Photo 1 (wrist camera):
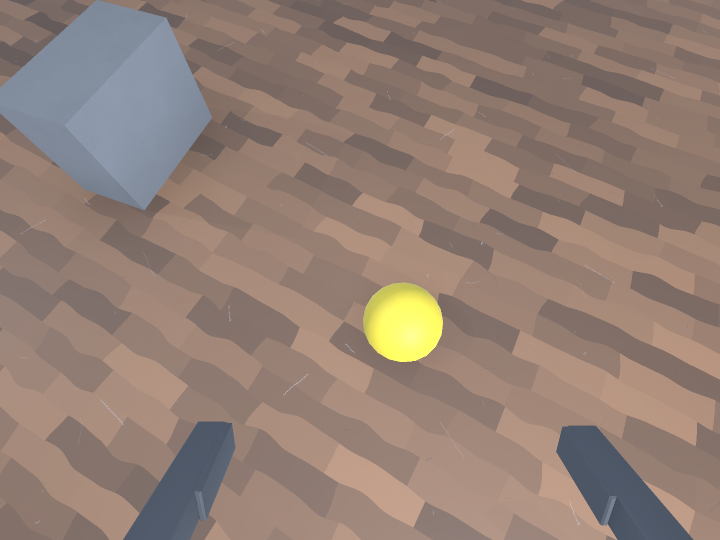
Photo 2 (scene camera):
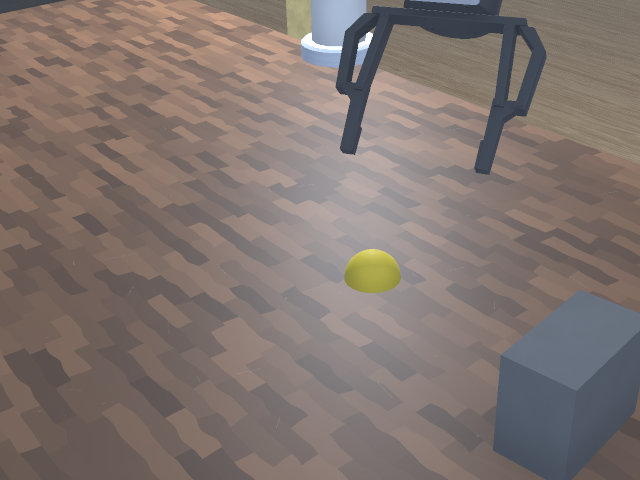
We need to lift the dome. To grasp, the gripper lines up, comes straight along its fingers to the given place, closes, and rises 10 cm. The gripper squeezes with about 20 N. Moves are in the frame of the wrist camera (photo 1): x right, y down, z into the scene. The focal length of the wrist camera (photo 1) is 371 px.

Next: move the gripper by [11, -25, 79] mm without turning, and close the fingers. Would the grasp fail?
No

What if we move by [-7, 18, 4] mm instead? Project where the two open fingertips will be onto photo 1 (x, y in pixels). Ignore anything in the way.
[215, 492] and [529, 496]
